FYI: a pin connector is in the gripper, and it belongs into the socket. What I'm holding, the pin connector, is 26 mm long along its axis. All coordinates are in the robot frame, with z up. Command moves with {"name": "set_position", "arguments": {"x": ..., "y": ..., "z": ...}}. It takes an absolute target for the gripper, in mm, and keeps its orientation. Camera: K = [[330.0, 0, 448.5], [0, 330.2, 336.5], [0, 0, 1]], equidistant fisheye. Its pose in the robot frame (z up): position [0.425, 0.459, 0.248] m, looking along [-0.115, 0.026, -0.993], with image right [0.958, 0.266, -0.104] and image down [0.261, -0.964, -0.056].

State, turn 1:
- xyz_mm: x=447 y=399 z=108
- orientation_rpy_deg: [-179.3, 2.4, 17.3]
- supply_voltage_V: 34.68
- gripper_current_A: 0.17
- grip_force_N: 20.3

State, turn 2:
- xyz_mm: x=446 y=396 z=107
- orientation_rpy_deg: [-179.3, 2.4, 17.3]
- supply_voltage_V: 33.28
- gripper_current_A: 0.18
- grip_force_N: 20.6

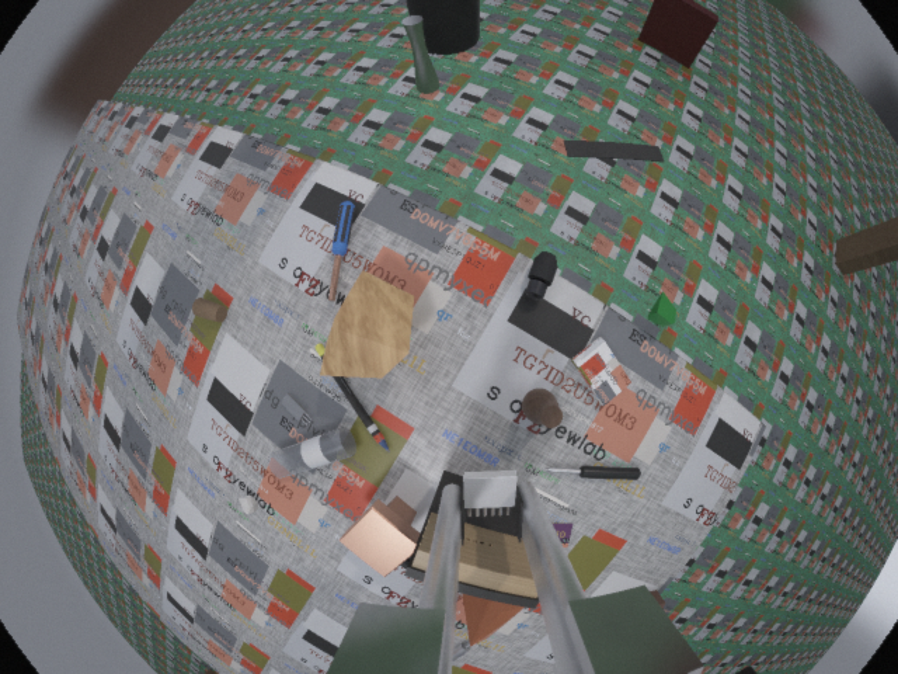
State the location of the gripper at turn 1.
x=447 y=399 z=108
